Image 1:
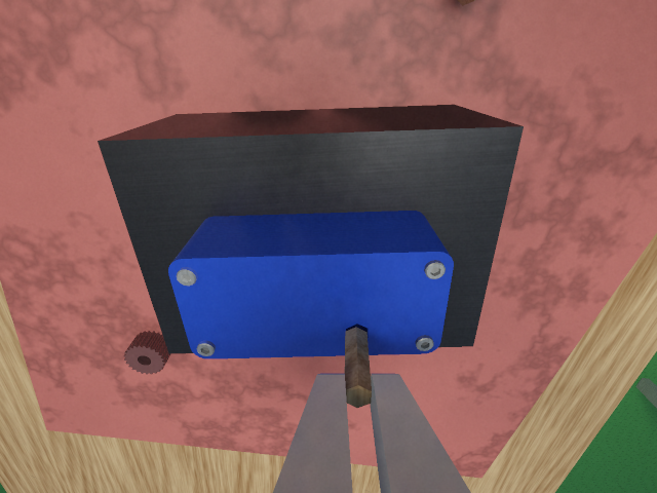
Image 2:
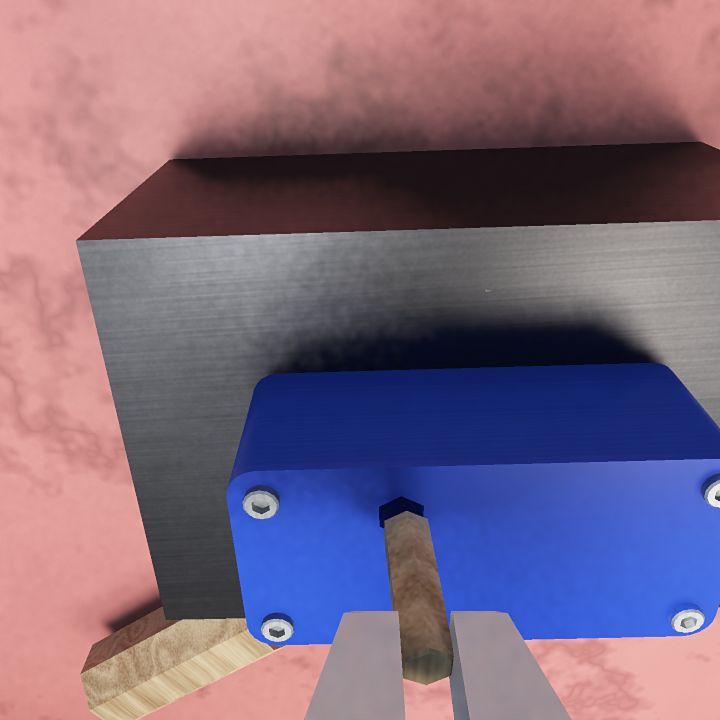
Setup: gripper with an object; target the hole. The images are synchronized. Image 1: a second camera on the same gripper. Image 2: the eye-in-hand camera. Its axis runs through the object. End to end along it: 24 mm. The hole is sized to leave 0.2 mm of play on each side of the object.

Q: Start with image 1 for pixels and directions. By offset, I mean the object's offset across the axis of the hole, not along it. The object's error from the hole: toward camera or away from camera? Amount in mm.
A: Toward camera, 0.6 mm.
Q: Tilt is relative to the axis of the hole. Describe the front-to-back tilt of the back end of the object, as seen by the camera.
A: Leaning toward the camera
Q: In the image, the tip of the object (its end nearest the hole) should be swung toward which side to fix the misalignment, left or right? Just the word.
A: left
